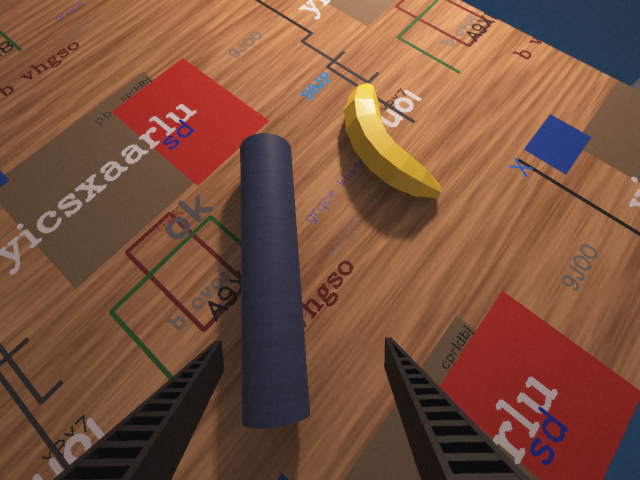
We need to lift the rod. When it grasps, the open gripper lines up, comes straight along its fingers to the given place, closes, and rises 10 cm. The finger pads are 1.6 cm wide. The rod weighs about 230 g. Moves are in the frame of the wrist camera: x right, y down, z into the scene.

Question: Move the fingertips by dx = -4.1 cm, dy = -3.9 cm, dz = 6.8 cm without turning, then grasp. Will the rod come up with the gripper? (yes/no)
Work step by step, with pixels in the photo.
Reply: Open fingertips: (198, 265) and (307, 263)
Their height above the table: 1.7 cm
Way in: clear.
The fingers overlap it by 3.3 cm from their tips.
Width at the pads: 4.1 cm
Once gripped, the pads press on it head-on.
Weight: about 230 g
Center of mass: (270, 264)
The pads can hold that.
Answer: yes

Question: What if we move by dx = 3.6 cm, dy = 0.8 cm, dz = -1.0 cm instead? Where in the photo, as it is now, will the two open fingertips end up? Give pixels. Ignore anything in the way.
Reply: (294, 380) and (468, 377)

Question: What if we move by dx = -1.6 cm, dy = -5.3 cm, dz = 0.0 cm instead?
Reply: (191, 248) and (352, 245)

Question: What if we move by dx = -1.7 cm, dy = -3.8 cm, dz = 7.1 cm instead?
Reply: (232, 265) and (340, 263)

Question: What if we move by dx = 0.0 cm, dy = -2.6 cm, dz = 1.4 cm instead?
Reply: (231, 296) and (378, 294)

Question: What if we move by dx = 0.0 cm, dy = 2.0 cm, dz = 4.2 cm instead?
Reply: (244, 359) and (369, 357)

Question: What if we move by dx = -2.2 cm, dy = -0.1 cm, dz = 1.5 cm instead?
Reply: (192, 342) and (338, 340)
